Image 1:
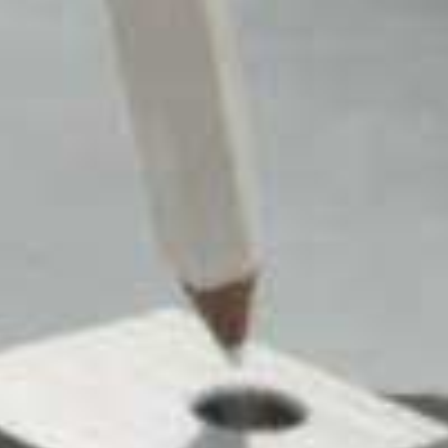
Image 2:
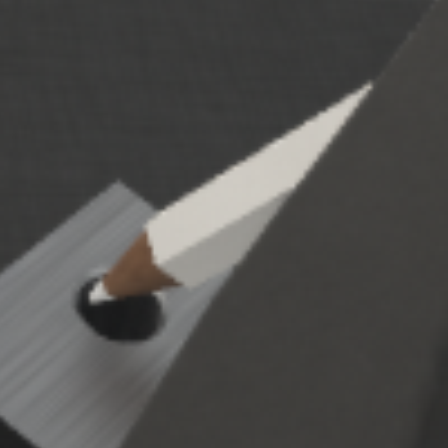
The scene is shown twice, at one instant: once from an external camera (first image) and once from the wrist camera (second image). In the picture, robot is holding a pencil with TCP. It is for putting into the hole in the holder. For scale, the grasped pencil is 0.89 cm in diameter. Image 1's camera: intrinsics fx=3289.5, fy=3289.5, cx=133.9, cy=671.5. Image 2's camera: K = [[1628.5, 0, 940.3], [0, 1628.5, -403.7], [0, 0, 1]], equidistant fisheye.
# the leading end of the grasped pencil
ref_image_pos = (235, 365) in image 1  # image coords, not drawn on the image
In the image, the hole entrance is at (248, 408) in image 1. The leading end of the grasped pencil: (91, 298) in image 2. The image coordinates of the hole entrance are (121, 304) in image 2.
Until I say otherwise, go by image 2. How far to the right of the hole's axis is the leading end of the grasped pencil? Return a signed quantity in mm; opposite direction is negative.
-3.2
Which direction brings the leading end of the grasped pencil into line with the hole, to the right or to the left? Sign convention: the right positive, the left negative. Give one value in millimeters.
3.2
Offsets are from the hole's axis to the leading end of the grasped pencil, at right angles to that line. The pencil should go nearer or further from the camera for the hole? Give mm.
Further, 2.2 mm.
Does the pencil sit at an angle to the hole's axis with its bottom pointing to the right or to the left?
left
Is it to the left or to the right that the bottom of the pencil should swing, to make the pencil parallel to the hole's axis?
right
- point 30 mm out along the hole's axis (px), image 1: (280, 60)
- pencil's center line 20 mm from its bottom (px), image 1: (205, 204)
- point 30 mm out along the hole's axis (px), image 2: (165, 113)
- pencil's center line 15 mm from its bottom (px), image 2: (180, 247)
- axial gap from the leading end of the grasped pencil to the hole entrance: 2.4 mm
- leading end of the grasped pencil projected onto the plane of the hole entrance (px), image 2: (89, 311)
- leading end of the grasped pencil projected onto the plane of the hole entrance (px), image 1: (233, 391)
